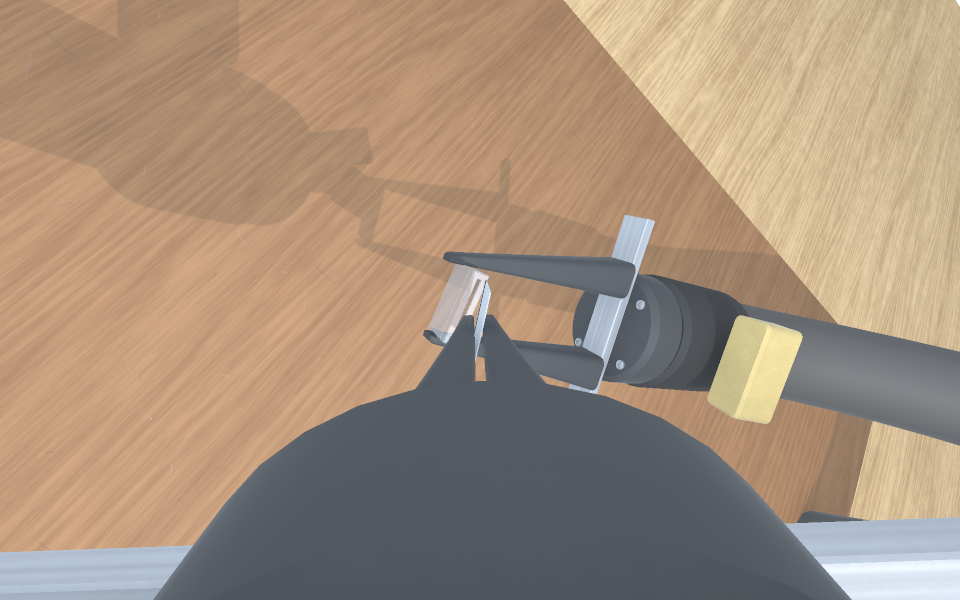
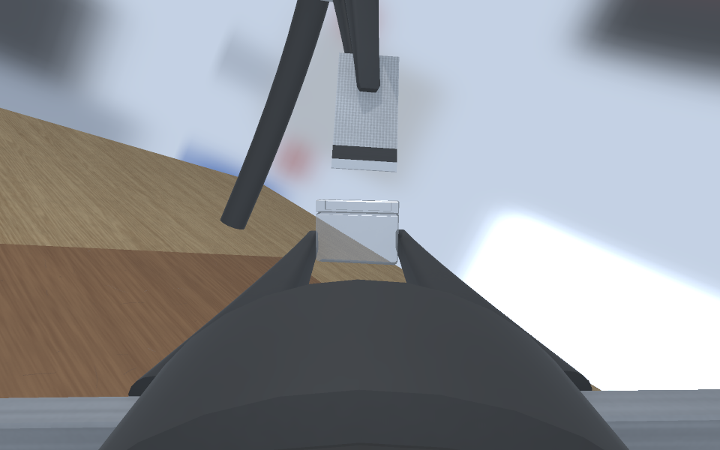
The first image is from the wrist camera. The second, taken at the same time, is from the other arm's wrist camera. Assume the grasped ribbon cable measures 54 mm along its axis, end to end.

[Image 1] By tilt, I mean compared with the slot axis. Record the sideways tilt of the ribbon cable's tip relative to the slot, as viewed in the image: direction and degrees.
Right, 19.4°
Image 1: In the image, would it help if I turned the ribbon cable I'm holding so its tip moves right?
No
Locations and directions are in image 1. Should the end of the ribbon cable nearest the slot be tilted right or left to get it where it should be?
left
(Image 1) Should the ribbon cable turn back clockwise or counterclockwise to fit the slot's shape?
clockwise
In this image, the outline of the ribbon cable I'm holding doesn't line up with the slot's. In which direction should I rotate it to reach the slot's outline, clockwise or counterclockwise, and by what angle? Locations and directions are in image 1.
Clockwise, 11.4°.
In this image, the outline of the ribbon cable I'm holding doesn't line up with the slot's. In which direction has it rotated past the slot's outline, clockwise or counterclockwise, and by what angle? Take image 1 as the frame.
Counterclockwise, 11.4°.
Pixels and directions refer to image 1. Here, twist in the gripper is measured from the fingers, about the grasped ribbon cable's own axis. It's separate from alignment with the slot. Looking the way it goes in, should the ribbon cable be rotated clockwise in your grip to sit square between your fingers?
No
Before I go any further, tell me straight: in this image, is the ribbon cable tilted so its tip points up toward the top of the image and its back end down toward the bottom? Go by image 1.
No
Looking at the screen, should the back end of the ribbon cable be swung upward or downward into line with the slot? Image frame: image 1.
downward
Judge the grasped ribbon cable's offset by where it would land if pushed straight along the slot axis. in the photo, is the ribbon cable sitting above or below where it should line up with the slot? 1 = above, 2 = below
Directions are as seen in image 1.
1
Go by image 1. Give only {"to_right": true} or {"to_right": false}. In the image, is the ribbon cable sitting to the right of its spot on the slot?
{"to_right": true}
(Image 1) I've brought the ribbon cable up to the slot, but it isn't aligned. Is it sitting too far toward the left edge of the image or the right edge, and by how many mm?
The right edge, 1 mm
